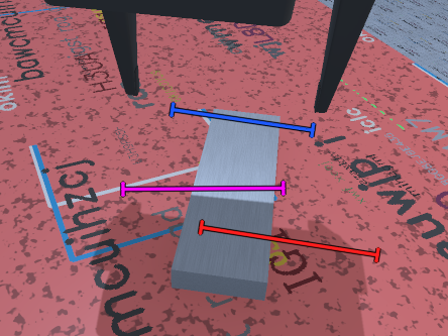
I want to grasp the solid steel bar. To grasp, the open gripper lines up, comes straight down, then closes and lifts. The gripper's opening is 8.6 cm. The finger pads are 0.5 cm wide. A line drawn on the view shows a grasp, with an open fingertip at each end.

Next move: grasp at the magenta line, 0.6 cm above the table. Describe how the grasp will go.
It's held firmly, and lifts cleanly.
